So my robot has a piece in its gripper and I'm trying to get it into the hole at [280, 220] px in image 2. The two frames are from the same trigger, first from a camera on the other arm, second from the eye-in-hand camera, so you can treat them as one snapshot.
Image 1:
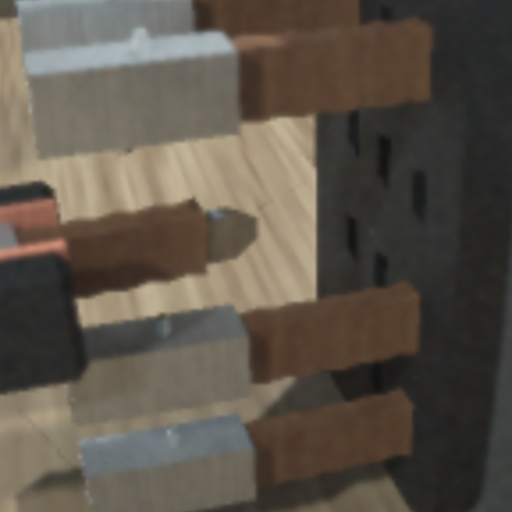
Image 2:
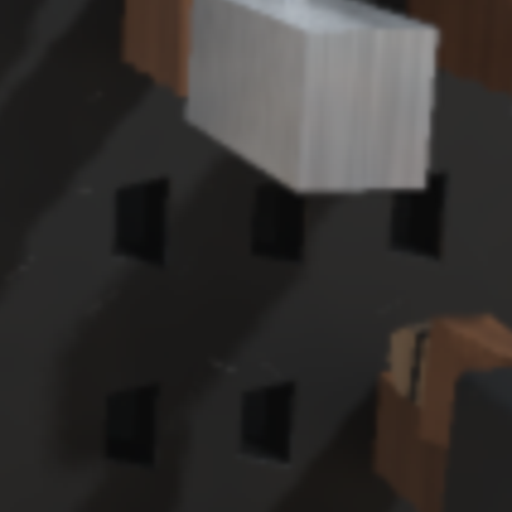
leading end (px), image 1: (256,225)
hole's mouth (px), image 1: (383,159)
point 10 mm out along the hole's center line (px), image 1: (304,171)
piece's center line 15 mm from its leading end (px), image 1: (131,249)
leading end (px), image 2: (400,346)
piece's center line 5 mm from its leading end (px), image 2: (439,368)
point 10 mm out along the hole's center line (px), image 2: (328,254)
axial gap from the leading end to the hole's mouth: 16.8 mm
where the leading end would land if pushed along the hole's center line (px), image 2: (311,279)
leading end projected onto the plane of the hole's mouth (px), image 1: (390,203)
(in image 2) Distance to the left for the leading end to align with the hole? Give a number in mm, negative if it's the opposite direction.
2.7
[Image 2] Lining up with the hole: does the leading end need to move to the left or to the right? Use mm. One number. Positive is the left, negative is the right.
2.7
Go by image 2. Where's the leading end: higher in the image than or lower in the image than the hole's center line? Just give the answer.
lower
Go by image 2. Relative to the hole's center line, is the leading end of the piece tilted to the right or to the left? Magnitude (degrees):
left, 6°
